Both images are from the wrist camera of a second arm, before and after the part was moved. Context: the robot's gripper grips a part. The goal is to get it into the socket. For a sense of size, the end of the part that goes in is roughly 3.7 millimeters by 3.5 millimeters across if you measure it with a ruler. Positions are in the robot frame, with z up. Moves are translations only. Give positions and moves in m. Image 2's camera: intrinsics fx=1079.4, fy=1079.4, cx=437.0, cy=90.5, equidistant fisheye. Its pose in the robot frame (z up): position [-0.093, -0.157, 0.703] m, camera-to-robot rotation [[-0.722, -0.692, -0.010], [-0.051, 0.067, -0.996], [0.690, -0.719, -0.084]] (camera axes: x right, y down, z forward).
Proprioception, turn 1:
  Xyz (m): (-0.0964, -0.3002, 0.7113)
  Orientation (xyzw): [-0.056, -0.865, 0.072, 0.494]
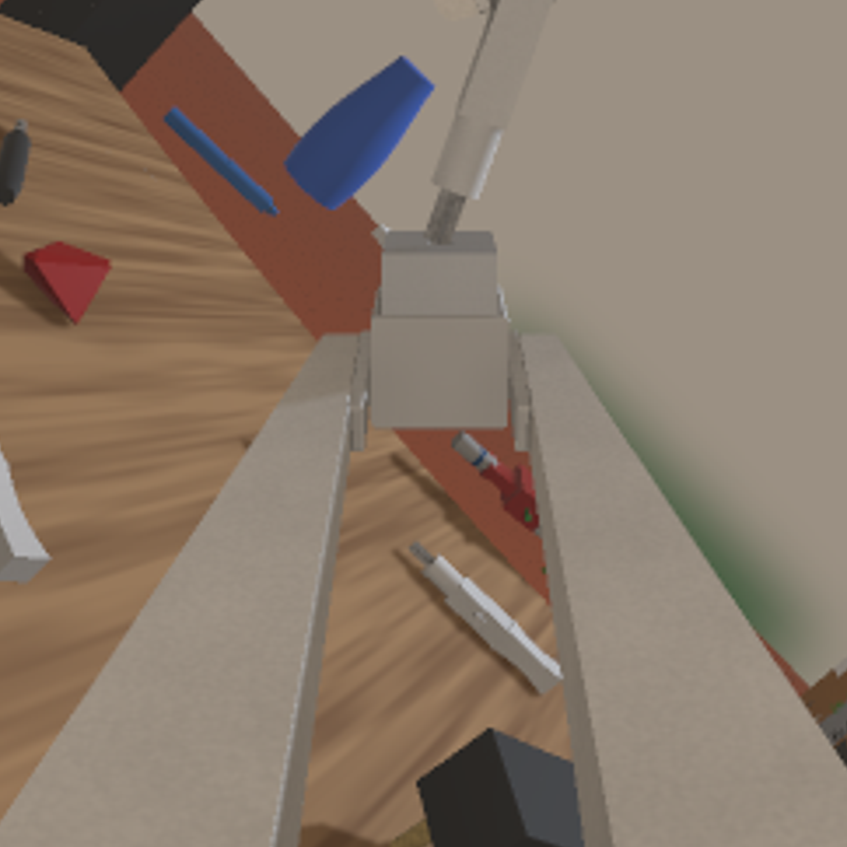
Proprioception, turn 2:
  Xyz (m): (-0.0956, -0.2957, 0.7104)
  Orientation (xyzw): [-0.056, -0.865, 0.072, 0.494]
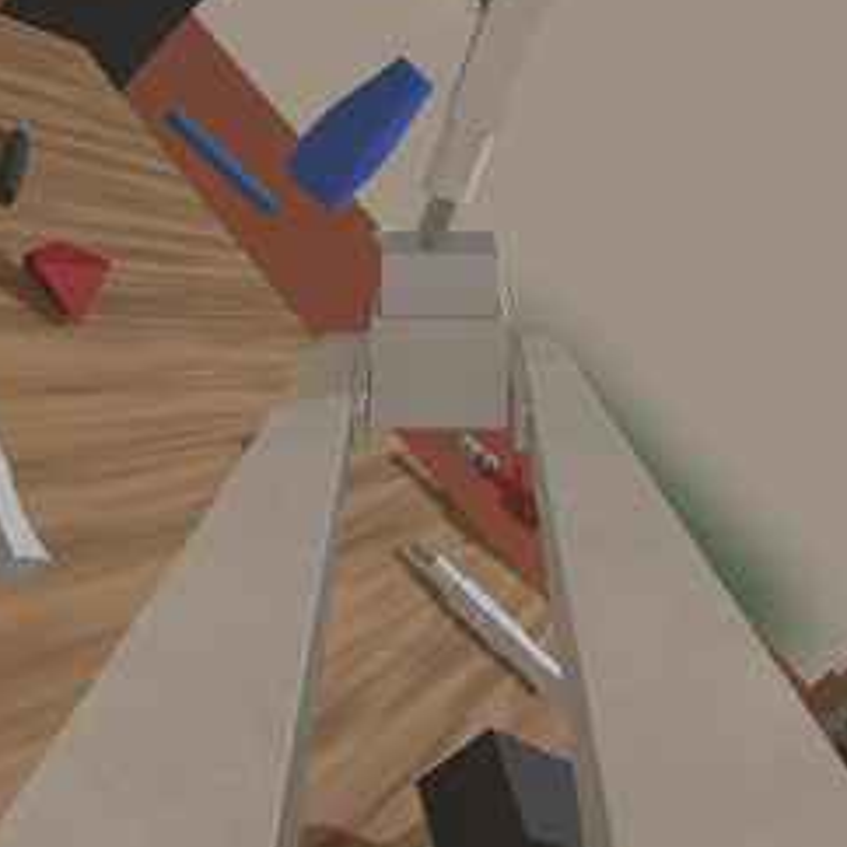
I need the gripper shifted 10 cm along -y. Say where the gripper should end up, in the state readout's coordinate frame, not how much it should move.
(-0.0956, -0.3957, 0.7104)
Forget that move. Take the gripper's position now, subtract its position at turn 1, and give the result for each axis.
(0.0008, 0.0045, -0.0009)
